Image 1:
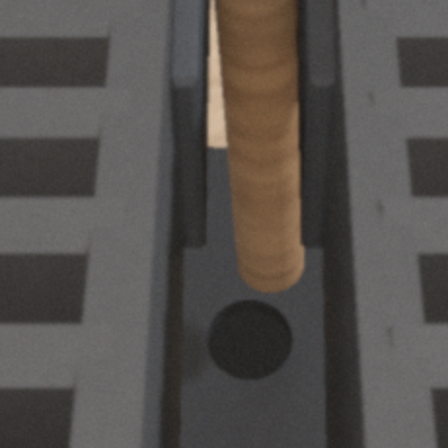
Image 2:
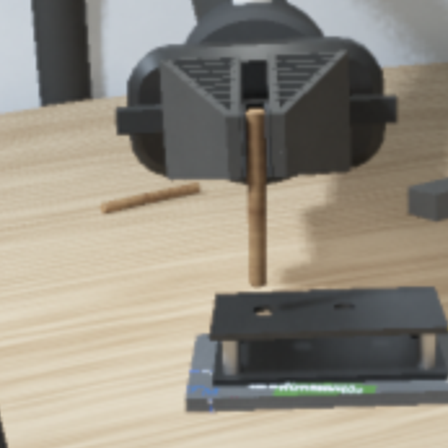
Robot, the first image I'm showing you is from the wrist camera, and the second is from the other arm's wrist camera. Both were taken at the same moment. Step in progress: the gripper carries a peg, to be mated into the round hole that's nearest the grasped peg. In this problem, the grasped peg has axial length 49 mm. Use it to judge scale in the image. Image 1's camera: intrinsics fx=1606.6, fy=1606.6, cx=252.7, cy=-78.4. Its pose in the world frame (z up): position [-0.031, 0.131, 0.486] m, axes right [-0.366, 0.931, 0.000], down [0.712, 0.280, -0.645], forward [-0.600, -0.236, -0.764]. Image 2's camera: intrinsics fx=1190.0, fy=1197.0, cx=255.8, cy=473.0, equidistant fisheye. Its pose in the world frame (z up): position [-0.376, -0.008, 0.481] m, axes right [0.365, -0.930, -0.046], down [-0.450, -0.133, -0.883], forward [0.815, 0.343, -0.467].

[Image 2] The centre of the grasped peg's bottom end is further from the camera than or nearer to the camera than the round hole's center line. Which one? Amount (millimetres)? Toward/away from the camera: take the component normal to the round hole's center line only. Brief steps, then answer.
Image 2: lower end at [258, 285], round hole at [265, 309]
Image 1: lower end at [270, 265], round hole at [249, 339]
Let g be the gap along the axis, d the offset away from image 2's camera, and s the offset to the right in image 2
s ≈ -1.7 mm
In image 2 it looks 6.7 mm out along the axis: 0.94 g + 0.34 d = 6.7
In image 1 it looks 5.5 mm out along the axis: 0.43 g - 0.9 d = 5.5
Solving: g = 8.0 mm, d = -2.3 mm
=> nearer, 2.3 mm
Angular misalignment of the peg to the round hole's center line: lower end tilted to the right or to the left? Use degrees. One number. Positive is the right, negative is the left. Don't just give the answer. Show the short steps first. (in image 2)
Lower end at [258, 285]
30 mm back along its center line: [256, 179]
If it were straight, that would be at [252, 179]
The difference has a component of 3.9 px to the right
At about 3.74 px/mm, that's 3.9 / 3.74 = 1.0 mm
Its top leans asin(1.0 / 30) = 2° that way, so its lower end points to the left
=> -2
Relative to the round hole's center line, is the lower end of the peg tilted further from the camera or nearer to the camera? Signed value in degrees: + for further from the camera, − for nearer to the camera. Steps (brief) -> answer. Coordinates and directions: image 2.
If it were straight, the peg would be seen about 71° from end-on
It's seen about 72° from end-on
Its top leans 72 - 71 = 1° further from the camera, so its lower end points nearer to the camera
=> -1
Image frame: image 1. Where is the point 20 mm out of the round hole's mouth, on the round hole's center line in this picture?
[249, 212]
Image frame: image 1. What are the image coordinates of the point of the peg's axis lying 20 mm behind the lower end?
[263, 124]
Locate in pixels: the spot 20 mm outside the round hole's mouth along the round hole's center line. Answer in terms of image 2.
[262, 240]
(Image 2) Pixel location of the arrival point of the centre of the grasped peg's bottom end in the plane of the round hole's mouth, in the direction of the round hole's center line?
[259, 312]
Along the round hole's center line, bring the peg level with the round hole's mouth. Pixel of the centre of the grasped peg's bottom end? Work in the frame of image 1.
[270, 313]
